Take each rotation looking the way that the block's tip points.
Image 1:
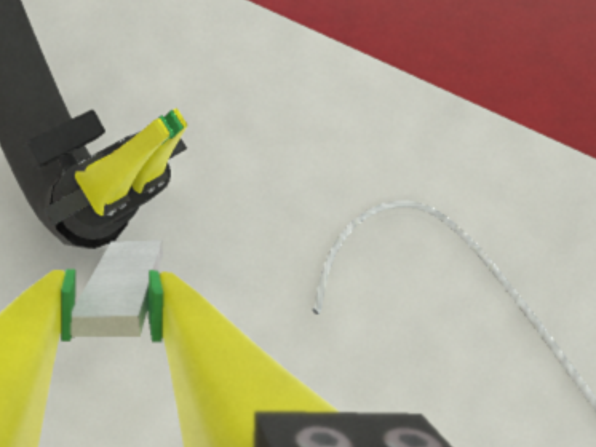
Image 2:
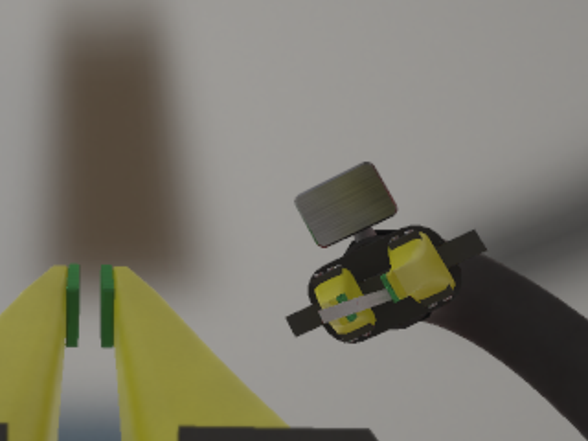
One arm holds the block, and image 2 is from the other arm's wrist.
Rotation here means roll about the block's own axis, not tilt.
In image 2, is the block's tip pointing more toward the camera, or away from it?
Toward
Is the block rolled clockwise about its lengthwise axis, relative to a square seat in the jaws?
No
